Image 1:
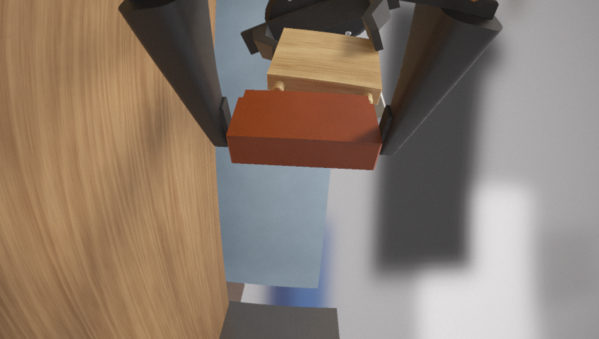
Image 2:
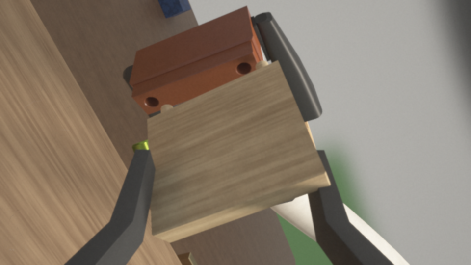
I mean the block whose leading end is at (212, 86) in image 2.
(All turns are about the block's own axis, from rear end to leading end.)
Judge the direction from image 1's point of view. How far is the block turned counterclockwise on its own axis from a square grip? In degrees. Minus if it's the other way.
-23
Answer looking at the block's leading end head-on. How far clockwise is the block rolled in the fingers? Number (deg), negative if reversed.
23
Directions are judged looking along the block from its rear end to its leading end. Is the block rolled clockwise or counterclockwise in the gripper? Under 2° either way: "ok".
Counterclockwise
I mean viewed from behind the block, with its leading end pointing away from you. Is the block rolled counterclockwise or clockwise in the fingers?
Counterclockwise
